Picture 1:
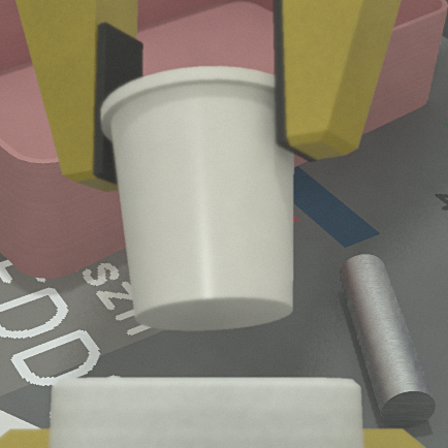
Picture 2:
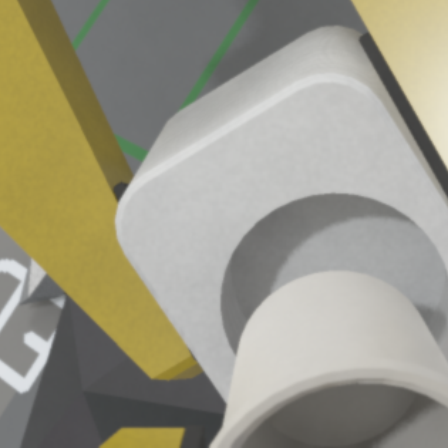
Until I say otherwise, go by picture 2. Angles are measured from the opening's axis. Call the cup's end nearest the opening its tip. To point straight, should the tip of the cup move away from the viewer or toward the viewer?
away

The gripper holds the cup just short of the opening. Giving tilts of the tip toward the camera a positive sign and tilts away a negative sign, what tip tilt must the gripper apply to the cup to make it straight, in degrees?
-3°

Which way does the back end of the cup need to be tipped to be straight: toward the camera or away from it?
The back end needs to be tipped toward the camera.

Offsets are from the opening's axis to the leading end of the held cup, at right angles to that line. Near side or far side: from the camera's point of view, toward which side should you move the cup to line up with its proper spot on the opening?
Near side

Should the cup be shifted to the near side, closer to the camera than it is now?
Yes

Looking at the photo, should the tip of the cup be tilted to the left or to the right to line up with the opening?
To the right.

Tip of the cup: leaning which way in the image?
Left
